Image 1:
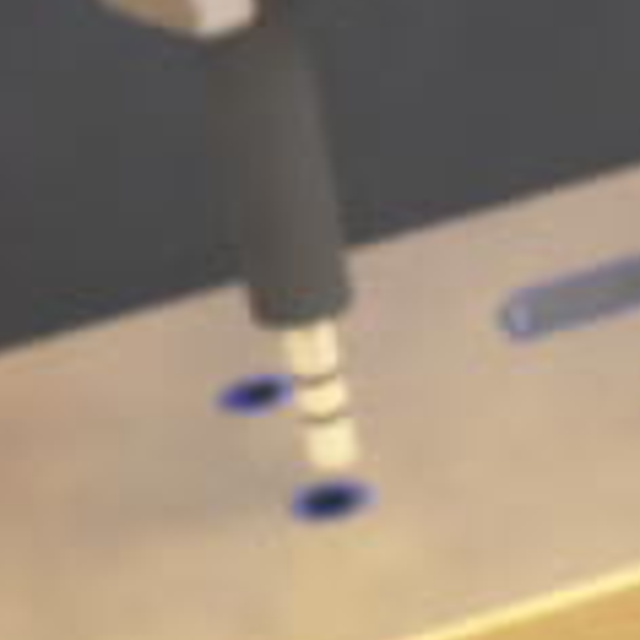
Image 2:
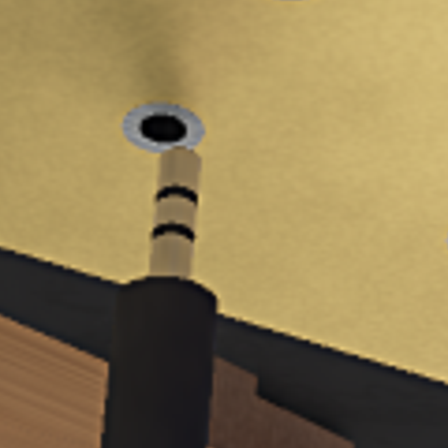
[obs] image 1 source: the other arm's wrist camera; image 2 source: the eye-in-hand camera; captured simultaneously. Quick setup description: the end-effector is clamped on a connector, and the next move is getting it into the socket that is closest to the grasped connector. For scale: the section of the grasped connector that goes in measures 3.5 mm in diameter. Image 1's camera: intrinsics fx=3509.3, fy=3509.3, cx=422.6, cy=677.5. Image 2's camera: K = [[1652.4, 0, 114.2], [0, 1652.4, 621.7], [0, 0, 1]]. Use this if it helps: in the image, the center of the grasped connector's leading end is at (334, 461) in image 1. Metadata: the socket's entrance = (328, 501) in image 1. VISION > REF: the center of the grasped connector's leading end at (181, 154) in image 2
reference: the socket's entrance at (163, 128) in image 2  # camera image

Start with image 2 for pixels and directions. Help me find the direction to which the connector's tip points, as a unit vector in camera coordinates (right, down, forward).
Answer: [0.09, -0.94, 0.33]
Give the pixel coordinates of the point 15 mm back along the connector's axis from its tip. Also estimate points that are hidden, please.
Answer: (166, 314)
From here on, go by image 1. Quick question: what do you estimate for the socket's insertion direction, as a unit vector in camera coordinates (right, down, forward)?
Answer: [0.16, 0.84, 0.52]
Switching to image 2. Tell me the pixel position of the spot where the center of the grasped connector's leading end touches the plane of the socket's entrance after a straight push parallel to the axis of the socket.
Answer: (183, 126)
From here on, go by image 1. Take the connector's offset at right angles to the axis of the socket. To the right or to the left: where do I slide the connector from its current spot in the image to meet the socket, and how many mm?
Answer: To the left, 1 mm
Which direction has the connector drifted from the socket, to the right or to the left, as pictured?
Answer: It has drifted to the right.
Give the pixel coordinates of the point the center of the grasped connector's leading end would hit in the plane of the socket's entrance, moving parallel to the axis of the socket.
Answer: (340, 491)
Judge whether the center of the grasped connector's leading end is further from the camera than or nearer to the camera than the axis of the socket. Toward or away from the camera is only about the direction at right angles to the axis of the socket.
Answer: further
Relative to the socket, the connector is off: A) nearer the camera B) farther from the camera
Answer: B
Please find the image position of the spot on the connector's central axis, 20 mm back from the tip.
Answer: (288, 237)
